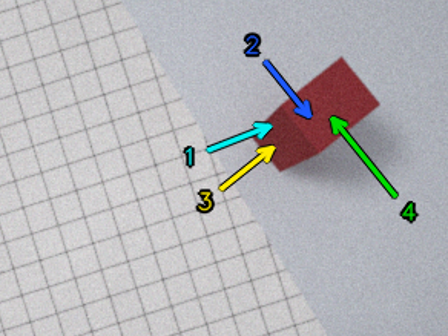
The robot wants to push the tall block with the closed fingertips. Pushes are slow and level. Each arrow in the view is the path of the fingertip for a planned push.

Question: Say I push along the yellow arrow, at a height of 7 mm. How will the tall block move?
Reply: It slides along with almost no turn.
